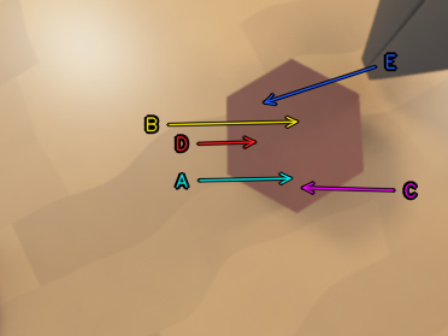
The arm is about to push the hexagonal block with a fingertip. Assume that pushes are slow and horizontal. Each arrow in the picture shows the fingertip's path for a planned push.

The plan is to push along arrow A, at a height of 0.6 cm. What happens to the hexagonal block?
It slides, and turns counterclockwise by about 30° (seen from above).
